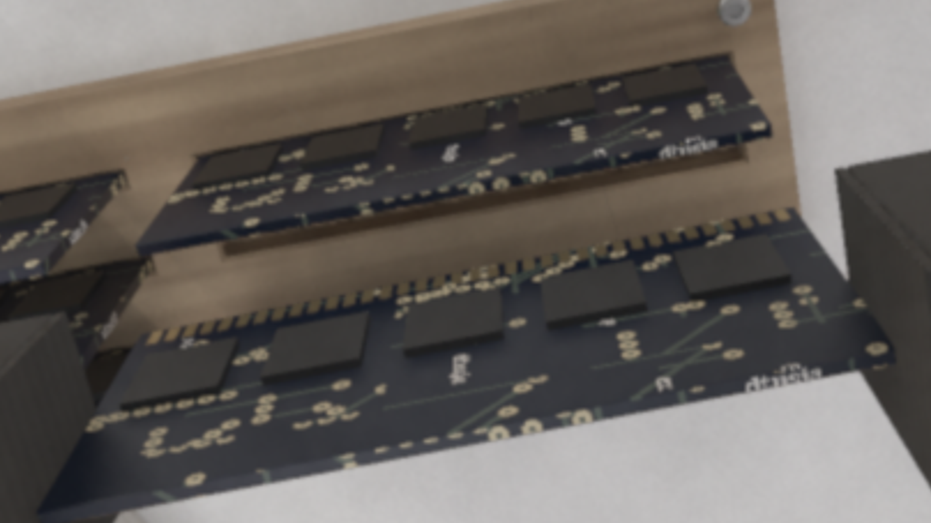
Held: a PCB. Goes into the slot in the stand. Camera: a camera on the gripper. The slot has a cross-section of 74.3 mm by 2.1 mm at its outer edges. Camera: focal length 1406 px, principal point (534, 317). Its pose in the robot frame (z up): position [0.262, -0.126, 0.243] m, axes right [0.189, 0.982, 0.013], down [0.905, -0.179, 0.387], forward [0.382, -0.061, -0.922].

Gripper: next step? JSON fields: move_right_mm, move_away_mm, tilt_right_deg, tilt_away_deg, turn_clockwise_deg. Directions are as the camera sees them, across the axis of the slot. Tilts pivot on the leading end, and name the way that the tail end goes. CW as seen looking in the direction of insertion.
{"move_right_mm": 1.0, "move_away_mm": 4.9, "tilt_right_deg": -1, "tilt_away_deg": 2, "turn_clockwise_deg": 0}
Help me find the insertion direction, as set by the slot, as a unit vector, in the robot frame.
[0.00, 0.00, -1.00]
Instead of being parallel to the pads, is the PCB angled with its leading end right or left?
left
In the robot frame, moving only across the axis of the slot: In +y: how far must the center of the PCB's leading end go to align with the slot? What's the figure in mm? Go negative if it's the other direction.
0
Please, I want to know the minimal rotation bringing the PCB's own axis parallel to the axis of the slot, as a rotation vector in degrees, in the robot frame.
[2, 1, 0]
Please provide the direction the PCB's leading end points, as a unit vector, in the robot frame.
[0.02, -0.03, -1.00]
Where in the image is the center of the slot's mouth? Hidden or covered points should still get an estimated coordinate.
(480, 203)
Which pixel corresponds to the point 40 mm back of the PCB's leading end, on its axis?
(463, 435)
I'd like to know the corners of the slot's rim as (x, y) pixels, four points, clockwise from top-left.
(227, 243), (735, 147), (737, 162), (231, 257)
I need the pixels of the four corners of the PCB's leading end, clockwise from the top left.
(155, 330), (779, 208), (781, 222), (159, 343)
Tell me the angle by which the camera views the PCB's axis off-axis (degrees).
20°
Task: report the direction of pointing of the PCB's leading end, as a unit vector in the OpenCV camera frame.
[-0.04, -0.36, 0.93]
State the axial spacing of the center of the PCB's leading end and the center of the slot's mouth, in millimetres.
42 mm
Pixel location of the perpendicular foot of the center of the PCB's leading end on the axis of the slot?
(471, 318)
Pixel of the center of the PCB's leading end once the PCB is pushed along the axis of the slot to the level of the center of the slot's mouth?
(476, 168)
